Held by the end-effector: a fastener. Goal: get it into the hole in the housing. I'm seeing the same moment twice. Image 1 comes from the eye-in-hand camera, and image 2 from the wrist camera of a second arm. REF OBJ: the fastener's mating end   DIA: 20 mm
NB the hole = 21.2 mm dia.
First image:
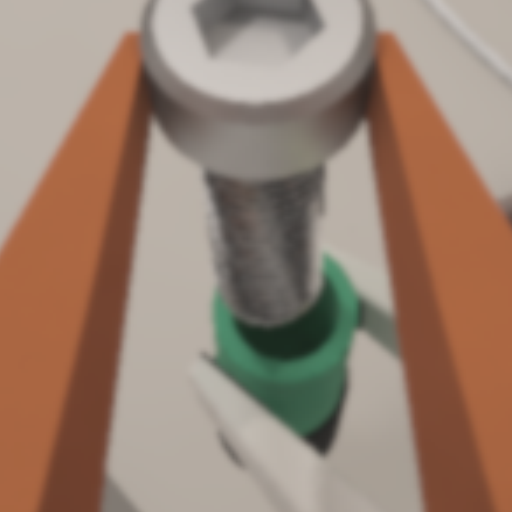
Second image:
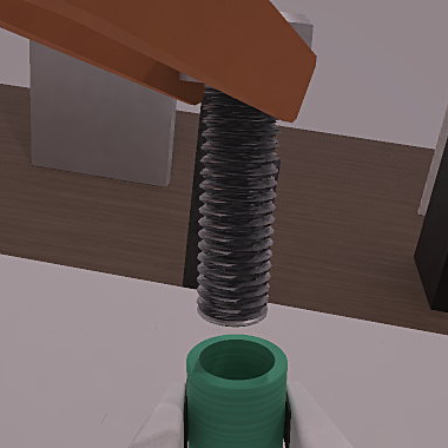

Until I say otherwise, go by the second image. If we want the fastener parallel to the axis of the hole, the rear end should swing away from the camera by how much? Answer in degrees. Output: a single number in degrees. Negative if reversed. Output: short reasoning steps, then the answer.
If it were straight, the fastener would be seen about 62° from end-on
It's seen about 66° from end-on
Its rear end leans 66 - 62 = 4° away from the camera, so its tip points toward the camera
=> -4

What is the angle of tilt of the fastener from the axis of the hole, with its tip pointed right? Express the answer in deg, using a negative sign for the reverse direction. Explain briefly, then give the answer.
Tip at (231, 313)
50 mm back along its center line: (241, 127)
If it were straight, that would be at (234, 129)
The difference has a component of 6.9 px right
At about 4.1 px/mm, that's 6.9 / 4.1 = 1.7 mm
Its rear end leans asin(1.7 / 50) = 2° that way, so its tip points left
=> -2

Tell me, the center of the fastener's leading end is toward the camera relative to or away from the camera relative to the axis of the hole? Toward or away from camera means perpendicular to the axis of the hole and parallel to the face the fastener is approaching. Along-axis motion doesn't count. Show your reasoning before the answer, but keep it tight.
The second image: tip at (231, 313), hole at (236, 358)
The first image: tip at (267, 276), hole at (285, 306)
Let g be the gap along the axis, d the offset away from the second image's camera, and s the offset to the right in the second image
s ≈ -1.6 mm
In the second image it looks 12.4 mm out along the axis: 0.85 g + 0.53 d = 12.4
In the first image it looks -3.6 mm across the axis (right is positive): -0.78 d + 0.63 s = -3.6
Solving: g = 12.5 mm, d = 3.3 mm
=> Away

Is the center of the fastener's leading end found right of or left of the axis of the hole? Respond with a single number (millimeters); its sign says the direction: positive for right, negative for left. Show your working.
Tip at (231, 313), hole at (236, 358)
Gap along the axis ≈ 12.6 mm
Pushed straight in, it lands at (231, 352)
Its miss has a component of 5.7 px left
Scale that way ≈ 3.55 px/mm
Offset = 5.7 / 3.55 = 1.6 mm
=> -1.6

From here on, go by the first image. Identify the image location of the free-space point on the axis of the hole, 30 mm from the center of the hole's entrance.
(289, 245)

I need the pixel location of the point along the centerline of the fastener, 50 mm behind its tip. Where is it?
(261, 126)

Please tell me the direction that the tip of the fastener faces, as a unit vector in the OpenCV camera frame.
[0.03, 0.63, 0.77]

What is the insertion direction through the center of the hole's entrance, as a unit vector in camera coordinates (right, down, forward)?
[0.00, 0.57, 0.82]

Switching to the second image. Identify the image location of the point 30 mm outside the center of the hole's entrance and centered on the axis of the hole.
(238, 259)

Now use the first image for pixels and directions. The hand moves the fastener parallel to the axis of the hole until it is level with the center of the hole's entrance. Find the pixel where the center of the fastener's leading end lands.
(266, 301)

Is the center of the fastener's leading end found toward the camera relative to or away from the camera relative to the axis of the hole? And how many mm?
Away, 0.9 mm

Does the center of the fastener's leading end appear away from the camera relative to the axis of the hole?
Yes
